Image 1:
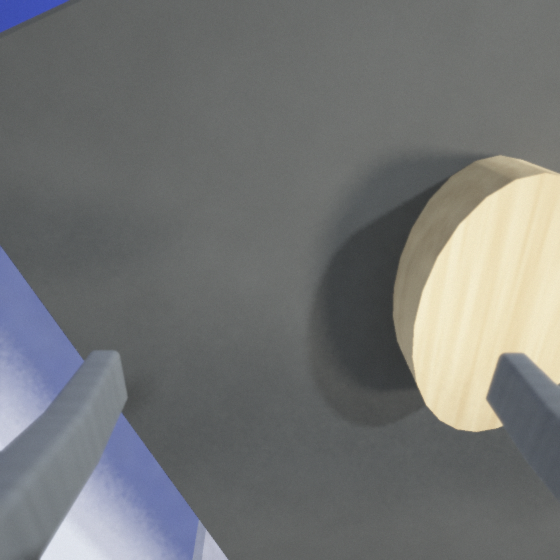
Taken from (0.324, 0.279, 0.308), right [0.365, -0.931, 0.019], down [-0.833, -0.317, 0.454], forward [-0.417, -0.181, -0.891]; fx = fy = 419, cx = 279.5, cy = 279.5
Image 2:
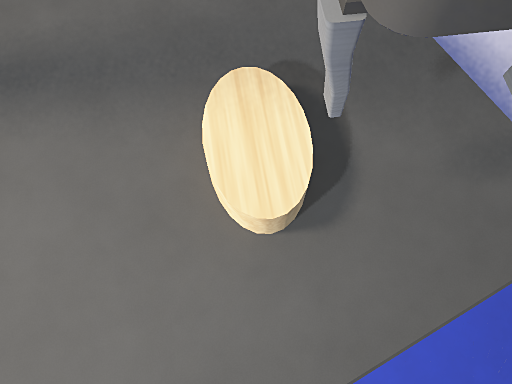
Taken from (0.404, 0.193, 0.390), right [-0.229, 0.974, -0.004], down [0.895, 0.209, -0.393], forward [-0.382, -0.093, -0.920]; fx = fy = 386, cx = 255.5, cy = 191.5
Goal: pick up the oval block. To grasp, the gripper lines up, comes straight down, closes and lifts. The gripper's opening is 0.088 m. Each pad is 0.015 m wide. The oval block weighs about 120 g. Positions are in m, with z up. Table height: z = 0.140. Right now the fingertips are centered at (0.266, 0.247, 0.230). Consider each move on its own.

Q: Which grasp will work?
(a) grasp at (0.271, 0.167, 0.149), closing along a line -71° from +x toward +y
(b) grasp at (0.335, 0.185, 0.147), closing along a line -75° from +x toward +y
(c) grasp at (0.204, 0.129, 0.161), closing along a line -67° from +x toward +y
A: (a)

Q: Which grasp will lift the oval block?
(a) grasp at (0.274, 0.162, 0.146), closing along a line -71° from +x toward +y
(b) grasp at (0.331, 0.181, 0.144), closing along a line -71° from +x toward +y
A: (a)

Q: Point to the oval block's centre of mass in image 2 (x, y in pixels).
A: (256, 147)

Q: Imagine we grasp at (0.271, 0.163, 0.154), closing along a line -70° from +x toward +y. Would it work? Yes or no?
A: Yes

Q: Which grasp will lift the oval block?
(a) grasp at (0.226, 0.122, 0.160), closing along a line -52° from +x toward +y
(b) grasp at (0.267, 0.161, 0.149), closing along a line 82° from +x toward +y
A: (b)

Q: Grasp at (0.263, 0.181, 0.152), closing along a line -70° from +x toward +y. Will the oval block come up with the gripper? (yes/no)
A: no

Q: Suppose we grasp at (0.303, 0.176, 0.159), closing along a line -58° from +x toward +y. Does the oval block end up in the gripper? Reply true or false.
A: true

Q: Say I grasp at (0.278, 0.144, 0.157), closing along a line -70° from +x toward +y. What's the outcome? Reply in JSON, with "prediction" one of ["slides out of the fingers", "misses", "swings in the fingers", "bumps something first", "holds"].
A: {"prediction": "bumps something first"}

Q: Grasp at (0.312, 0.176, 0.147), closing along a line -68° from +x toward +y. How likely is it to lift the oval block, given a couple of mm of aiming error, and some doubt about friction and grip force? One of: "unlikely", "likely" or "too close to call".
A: too close to call
